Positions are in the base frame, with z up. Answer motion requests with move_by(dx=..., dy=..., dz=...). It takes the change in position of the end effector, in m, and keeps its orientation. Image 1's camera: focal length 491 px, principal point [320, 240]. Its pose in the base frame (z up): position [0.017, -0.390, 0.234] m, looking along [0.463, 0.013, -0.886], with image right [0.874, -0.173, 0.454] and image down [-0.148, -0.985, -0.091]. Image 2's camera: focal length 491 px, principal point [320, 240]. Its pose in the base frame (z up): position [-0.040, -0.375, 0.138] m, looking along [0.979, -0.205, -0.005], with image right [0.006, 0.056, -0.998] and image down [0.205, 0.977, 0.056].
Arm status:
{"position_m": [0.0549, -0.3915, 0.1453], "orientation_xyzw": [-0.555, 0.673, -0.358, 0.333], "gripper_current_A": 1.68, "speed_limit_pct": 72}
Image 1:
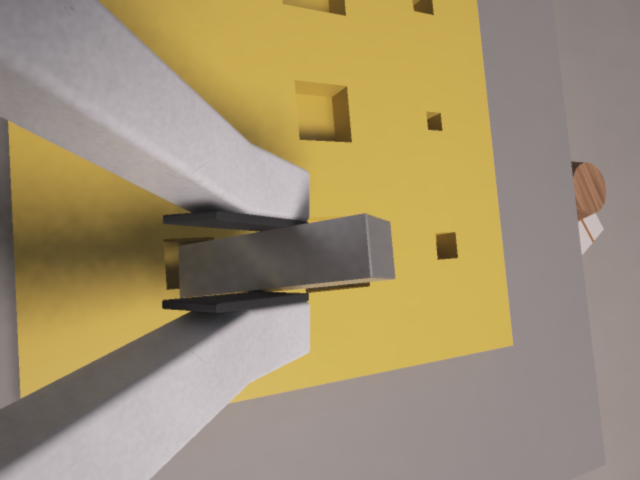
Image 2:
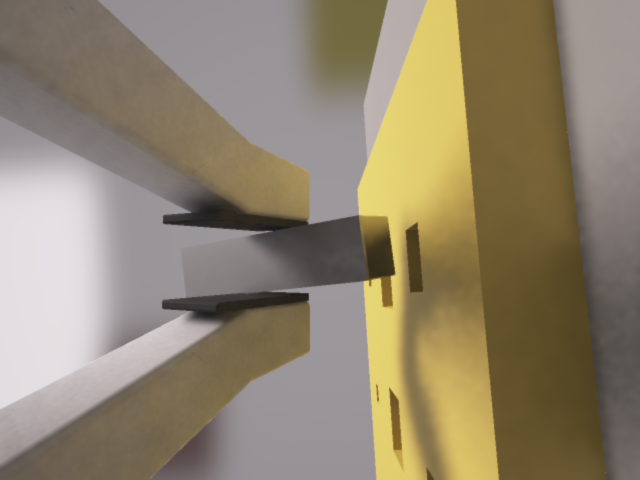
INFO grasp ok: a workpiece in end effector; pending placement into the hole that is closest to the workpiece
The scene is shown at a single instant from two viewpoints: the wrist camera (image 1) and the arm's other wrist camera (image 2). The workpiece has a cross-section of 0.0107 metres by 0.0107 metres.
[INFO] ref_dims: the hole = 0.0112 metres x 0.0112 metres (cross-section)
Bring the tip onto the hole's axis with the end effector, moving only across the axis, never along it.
move_by(dx=0.0004, dy=0.0024, dz=0.0000)
